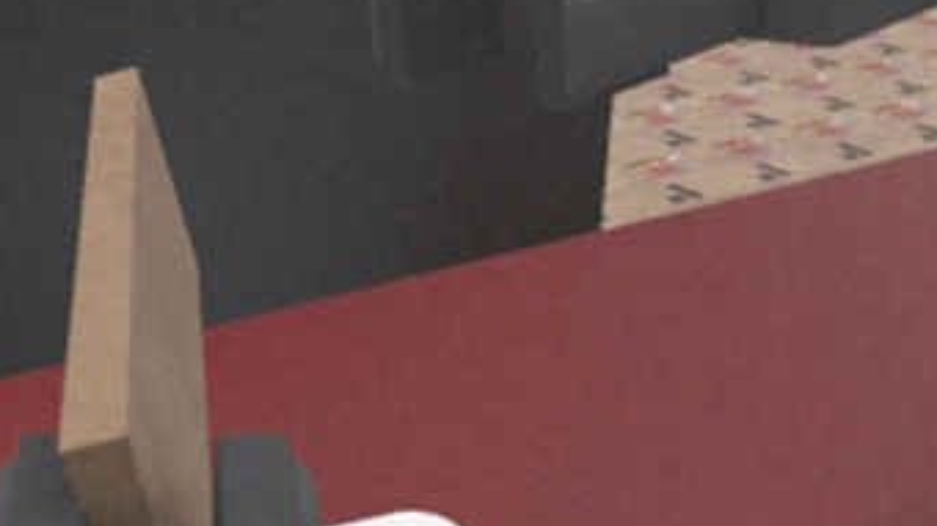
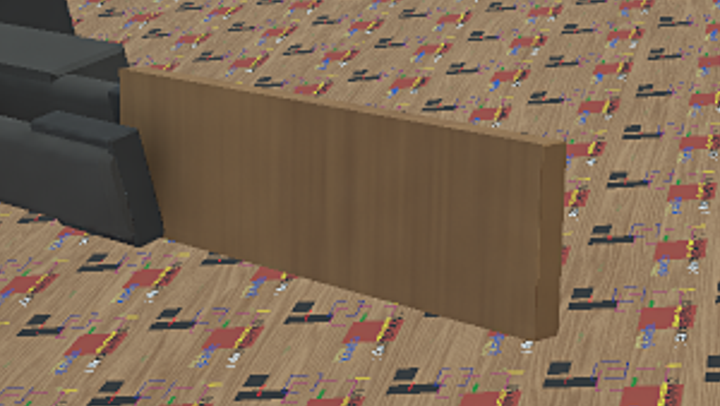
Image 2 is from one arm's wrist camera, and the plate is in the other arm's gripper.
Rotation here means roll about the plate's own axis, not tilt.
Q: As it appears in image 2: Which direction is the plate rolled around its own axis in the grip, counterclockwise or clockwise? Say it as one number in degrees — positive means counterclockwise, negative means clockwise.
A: -16
